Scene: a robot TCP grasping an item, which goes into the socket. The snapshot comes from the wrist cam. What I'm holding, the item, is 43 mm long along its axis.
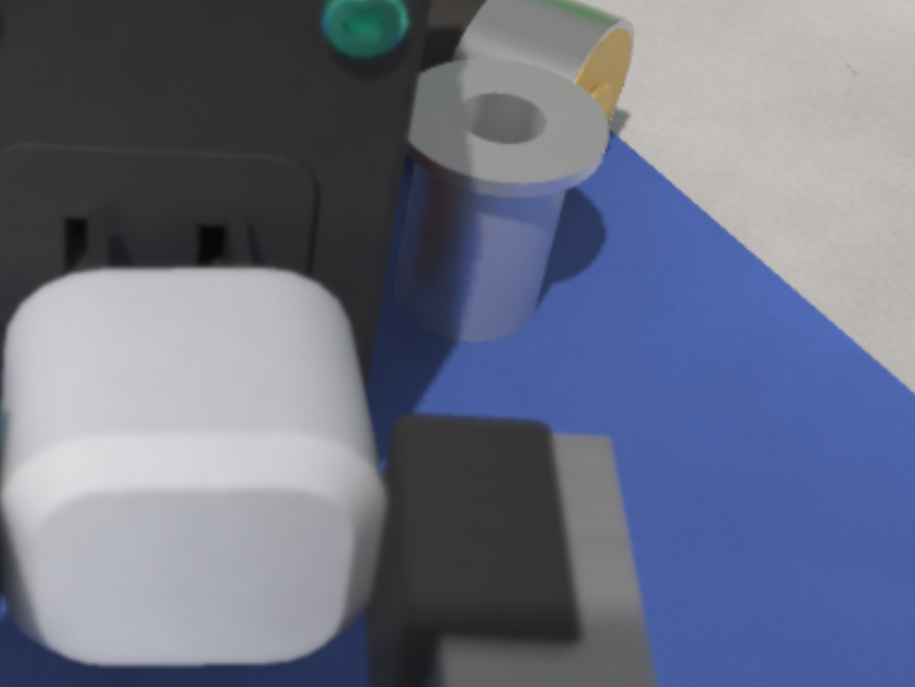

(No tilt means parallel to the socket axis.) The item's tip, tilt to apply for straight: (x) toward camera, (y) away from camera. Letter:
x
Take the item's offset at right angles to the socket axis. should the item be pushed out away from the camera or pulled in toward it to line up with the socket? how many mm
pushed out away from the camera, 4.9 mm
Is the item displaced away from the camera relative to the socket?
No
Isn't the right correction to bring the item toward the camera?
No
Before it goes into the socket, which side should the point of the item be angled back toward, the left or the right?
It should be angled back toward the right.
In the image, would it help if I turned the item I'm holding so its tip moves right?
Yes
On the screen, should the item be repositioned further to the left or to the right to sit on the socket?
It should be repositioned further to the left.
